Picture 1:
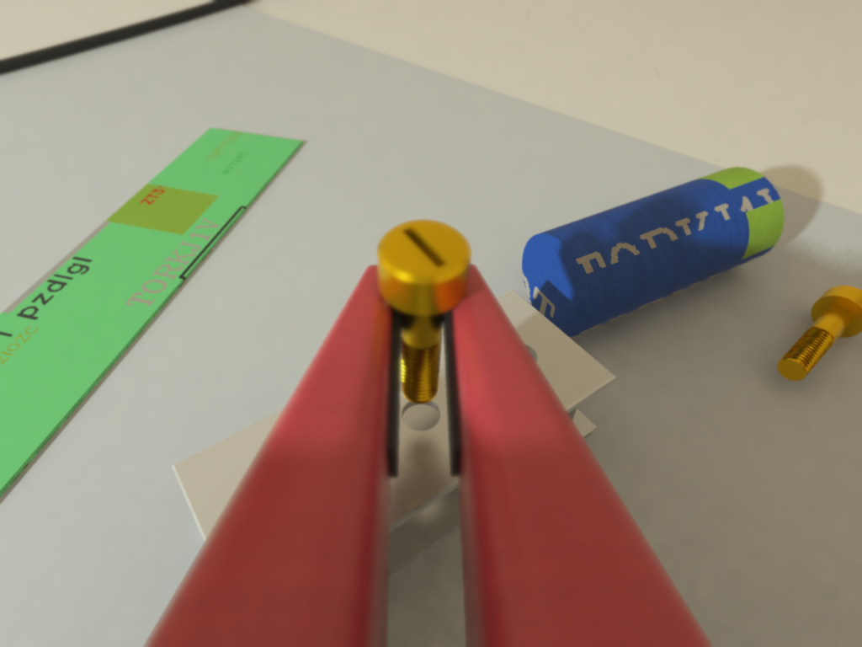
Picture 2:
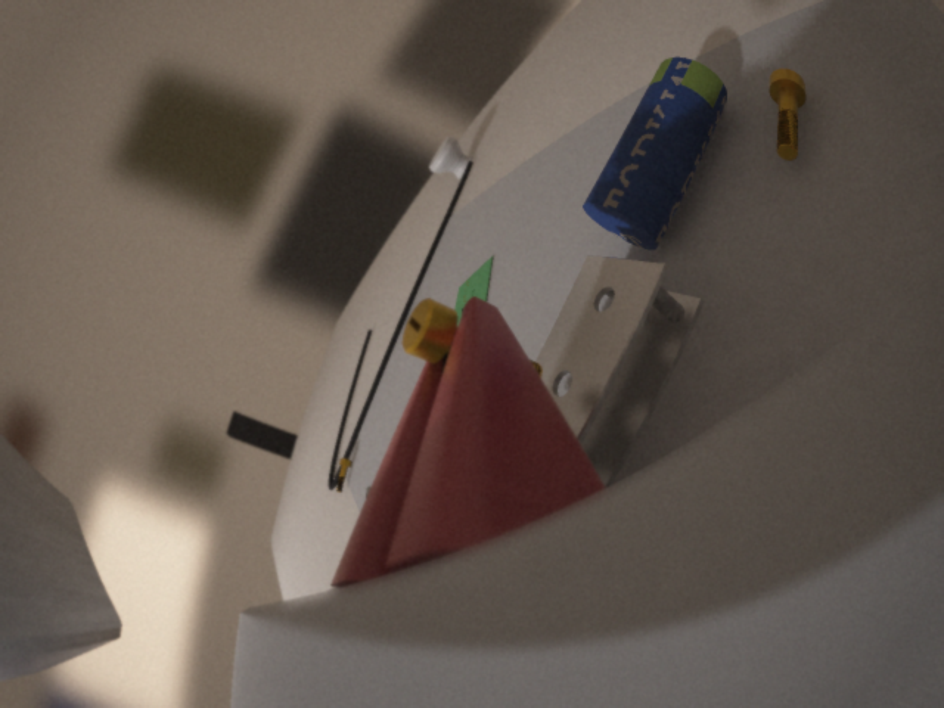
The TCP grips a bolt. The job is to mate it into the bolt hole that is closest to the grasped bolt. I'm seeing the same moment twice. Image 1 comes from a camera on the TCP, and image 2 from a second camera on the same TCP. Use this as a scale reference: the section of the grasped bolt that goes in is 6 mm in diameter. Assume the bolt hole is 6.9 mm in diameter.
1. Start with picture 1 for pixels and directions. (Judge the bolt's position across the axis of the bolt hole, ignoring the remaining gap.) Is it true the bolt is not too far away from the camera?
Yes
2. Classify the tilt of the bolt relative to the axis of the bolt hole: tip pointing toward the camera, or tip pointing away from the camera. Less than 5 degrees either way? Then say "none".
none
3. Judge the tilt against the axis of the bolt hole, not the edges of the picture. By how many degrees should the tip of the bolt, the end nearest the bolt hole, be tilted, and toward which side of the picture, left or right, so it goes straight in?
2° to the right
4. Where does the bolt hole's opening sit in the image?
(420, 414)
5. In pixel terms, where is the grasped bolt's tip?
(419, 389)
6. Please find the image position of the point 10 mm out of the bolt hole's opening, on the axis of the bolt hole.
(420, 379)
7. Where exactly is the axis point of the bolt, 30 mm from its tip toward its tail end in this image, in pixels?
(424, 250)
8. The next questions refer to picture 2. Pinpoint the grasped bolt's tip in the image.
(534, 375)
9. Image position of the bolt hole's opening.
(562, 383)
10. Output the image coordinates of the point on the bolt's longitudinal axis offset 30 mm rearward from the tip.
(417, 325)
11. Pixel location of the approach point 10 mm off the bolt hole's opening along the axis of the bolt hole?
(531, 369)
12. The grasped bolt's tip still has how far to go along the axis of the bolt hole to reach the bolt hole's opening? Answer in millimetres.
9 mm
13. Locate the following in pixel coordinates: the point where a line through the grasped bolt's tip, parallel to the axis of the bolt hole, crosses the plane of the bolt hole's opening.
(563, 388)
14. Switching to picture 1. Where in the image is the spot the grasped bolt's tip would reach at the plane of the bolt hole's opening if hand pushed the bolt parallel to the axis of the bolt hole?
(420, 421)
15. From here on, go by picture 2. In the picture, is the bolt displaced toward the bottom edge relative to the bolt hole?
Yes
